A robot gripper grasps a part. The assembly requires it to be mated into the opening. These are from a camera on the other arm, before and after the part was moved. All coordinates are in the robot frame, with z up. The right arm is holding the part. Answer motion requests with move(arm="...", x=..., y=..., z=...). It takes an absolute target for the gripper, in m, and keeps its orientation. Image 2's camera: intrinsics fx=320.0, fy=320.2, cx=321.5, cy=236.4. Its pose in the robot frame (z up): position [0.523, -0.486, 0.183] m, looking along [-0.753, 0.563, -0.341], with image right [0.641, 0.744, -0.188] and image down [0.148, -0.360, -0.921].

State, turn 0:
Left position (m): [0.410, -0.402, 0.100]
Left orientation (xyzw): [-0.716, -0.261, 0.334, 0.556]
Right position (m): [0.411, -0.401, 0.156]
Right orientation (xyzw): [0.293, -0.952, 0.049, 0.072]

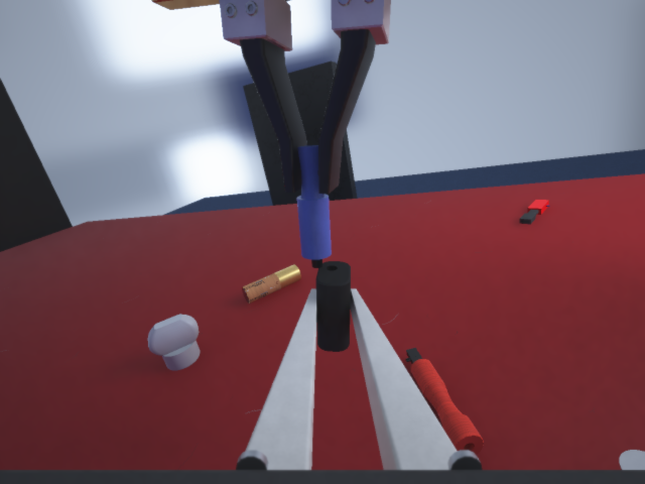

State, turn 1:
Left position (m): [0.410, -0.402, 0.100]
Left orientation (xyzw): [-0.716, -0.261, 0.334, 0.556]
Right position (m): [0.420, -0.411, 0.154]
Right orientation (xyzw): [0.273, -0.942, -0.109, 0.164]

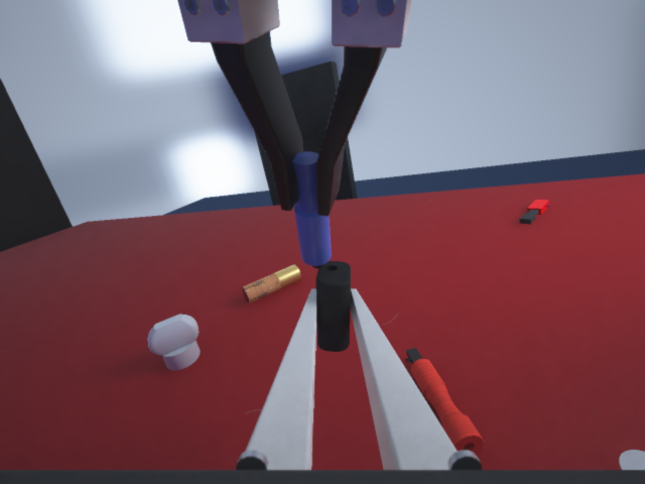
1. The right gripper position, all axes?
[0.420, -0.411, 0.154]

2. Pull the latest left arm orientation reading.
[-0.716, -0.261, 0.334, 0.556]
